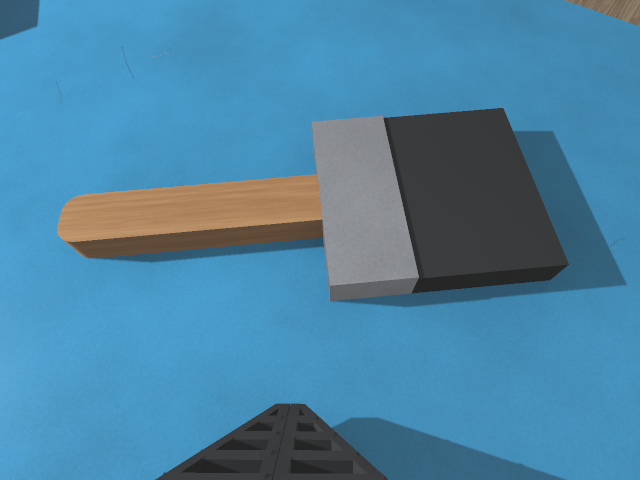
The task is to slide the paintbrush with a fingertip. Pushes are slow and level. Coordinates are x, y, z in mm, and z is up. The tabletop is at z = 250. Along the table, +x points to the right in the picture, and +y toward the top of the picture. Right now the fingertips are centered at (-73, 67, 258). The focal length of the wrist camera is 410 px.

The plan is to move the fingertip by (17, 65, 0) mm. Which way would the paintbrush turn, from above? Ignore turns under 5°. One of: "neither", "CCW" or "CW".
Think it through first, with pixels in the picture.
The push goes from (290, 418) to (348, 207).
In the picture, it goes mostly up.
The center of mass is at (352, 202).
The push's line passes through the center of mass.
Pushing up, through the center of mass, slides it with almost no turn.
Answer: neither
